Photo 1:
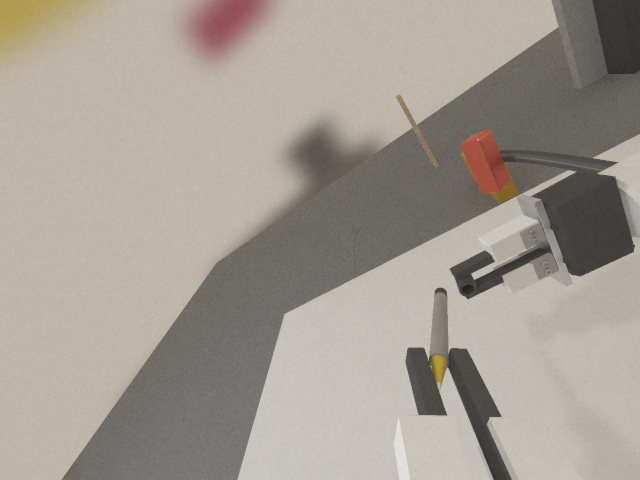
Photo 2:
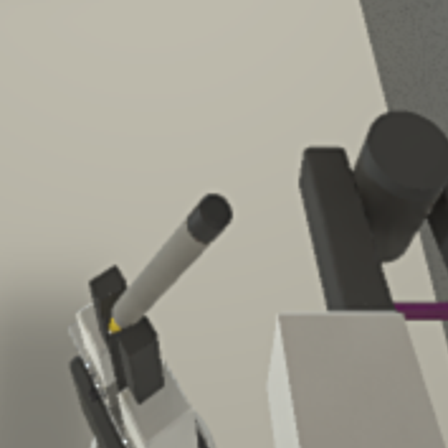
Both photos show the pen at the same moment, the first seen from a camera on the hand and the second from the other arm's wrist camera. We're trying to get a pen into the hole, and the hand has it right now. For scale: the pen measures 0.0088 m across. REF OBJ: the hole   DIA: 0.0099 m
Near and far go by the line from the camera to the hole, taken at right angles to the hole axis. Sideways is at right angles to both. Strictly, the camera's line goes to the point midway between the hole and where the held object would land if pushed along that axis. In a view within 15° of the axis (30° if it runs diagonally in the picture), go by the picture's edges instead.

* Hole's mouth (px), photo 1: [468, 290]
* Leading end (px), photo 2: [217, 209]
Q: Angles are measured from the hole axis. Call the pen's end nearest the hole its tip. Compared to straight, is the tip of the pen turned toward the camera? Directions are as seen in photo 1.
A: No
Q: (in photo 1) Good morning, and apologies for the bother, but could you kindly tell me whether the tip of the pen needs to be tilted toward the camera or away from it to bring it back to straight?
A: Toward
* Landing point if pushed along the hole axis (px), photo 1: [435, 271]
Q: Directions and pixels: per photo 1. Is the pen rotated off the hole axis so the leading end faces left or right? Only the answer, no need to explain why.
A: Right
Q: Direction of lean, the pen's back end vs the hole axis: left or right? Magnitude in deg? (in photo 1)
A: Left, 5°
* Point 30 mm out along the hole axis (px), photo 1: [478, 314]
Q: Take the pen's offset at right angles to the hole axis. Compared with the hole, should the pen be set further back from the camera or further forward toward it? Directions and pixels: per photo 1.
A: Further back
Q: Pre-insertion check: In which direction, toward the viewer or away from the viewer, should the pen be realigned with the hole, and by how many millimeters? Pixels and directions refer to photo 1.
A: Away from the viewer, 25.7 mm
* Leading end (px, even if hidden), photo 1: [440, 292]
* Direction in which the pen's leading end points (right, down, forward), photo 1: [0.38, -0.22, 0.90]
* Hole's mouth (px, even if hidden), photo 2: [373, 224]
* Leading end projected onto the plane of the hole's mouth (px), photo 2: [226, 149]
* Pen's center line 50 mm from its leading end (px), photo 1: [439, 325]
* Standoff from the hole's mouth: 28.5 mm
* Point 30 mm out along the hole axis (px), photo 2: [345, 283]
